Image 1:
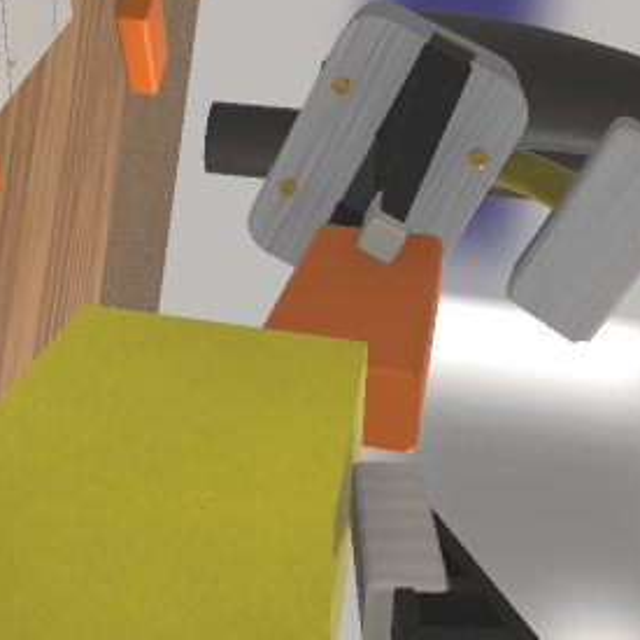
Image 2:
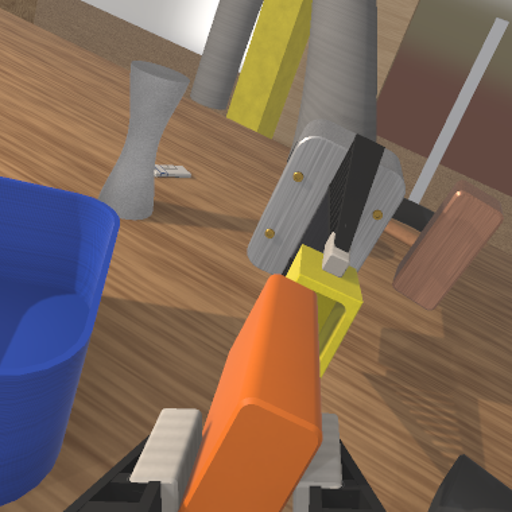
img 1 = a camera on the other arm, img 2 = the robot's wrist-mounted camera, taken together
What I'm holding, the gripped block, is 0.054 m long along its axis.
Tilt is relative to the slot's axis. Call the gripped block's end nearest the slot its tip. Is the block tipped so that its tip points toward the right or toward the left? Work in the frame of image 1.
Its tip points toward the left.
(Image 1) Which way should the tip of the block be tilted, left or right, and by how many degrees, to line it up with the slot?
Right, 3 degrees
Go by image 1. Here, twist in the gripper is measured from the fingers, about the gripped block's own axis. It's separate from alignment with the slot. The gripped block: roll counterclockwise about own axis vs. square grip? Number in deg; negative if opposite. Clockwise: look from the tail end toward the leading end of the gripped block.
-26
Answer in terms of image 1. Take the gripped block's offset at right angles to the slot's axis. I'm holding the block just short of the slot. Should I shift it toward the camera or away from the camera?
I should shift it toward the camera.
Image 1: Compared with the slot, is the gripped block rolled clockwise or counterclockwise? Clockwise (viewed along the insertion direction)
clockwise
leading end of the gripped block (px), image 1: (328, 403)
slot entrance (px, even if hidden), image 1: (221, 400)
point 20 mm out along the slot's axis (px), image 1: (257, 320)
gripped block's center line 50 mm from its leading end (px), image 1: (375, 266)
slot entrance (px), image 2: (306, 335)
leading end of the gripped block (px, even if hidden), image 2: (272, 326)
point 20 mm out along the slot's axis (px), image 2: (304, 373)
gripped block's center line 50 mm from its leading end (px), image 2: (247, 469)
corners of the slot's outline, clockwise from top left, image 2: (304, 286), (350, 307), (308, 383), (264, 363)
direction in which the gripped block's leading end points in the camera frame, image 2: [-0.01, -0.16, 0.99]
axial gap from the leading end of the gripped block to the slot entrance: 23.3 mm
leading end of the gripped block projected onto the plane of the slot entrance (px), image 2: (279, 288)
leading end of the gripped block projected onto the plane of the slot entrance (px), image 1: (301, 513)
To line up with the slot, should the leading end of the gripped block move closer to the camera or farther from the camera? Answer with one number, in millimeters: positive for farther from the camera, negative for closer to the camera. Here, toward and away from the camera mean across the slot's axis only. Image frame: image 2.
+14.9
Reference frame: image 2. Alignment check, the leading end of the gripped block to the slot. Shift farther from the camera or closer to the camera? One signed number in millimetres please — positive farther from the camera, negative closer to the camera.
+14.9
